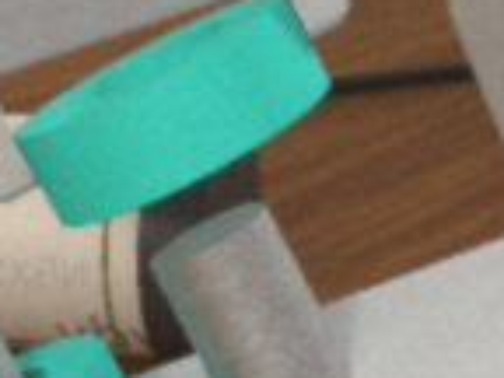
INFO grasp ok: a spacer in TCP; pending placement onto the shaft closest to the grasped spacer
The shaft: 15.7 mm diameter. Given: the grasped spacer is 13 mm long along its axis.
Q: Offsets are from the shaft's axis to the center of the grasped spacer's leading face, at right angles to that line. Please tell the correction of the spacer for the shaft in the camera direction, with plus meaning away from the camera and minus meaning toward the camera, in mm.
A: -13.3 mm
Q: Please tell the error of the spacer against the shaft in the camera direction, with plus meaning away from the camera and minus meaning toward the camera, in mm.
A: +13.3 mm
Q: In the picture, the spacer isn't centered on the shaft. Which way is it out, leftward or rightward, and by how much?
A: Rightward, 3.4 mm
